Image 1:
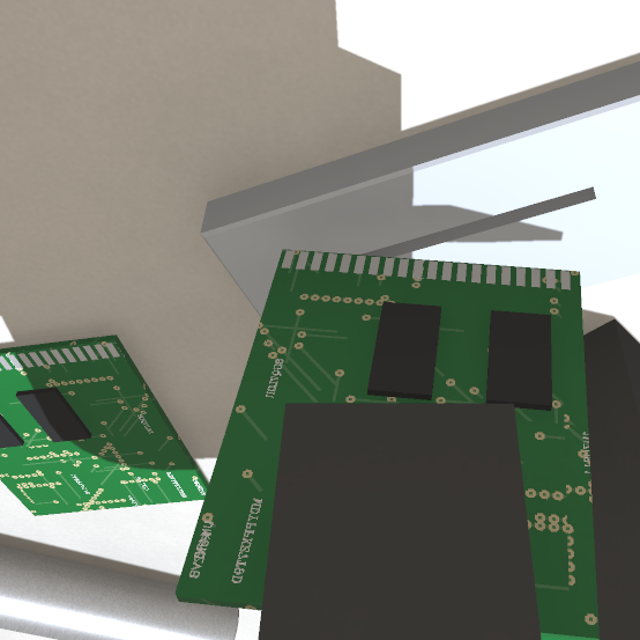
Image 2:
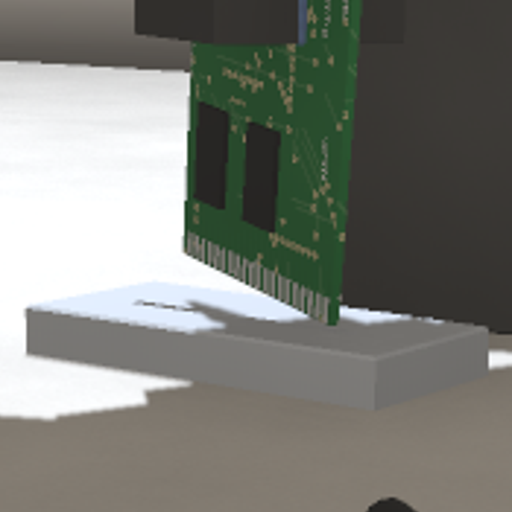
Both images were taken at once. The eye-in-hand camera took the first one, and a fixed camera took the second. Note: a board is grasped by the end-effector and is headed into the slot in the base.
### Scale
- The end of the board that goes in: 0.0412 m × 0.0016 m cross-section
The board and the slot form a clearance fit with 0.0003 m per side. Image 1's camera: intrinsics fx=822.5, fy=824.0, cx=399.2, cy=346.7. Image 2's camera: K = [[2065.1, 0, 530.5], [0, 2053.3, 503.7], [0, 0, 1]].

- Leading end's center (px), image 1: [429, 263]
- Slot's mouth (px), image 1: [448, 235]
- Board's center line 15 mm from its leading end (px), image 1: [419, 342]
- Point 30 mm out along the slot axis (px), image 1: [460, 402]
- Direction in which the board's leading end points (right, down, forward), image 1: [0.11, -0.74, 0.67]
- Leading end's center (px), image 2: [257, 288]
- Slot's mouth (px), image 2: [241, 317]
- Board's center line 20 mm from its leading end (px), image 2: [264, 156]
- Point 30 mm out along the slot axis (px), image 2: [240, 117]
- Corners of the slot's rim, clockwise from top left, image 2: [130, 302], [139, 301], [360, 332], [351, 335]
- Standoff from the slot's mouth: 4.8 mm
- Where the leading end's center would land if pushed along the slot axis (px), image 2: [257, 319]
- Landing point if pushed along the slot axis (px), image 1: [428, 240]
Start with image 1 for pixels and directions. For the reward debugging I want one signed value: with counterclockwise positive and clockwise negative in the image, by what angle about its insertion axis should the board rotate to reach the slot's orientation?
20°
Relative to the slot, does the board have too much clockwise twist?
Yes.
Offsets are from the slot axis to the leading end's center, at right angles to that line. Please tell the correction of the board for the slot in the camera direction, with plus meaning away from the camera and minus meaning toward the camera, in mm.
-0.7 mm
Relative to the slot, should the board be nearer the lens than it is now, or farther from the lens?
Nearer
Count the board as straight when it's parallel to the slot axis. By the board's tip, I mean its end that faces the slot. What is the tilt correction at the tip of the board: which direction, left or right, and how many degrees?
Left, 7°
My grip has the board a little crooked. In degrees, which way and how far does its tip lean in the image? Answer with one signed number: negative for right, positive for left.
-7°
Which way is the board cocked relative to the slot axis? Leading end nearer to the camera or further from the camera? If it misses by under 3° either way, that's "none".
none
